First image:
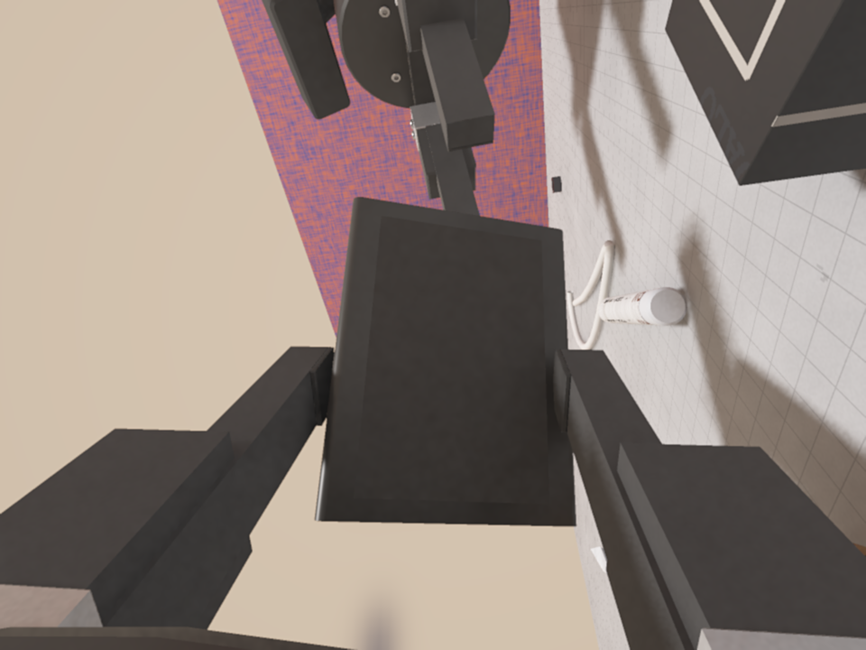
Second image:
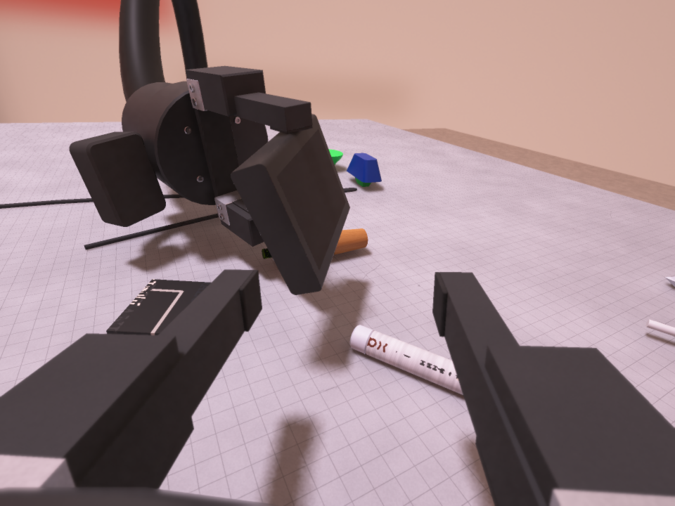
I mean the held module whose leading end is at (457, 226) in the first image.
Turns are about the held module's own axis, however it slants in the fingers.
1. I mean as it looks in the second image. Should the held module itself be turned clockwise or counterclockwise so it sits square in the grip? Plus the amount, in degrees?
clockwise, 18°
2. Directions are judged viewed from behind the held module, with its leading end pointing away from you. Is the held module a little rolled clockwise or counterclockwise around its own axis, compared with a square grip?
clockwise
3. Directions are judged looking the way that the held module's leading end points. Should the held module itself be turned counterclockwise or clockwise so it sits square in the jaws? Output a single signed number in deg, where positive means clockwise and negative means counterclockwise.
-18
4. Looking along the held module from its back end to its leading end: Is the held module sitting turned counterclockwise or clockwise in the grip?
clockwise
